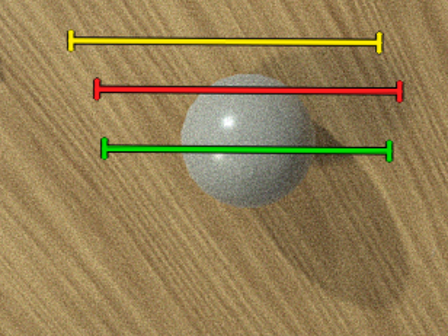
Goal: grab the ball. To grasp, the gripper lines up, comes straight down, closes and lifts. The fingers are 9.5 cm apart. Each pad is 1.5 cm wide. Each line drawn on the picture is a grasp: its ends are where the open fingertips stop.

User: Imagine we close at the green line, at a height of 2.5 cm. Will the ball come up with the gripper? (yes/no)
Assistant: yes
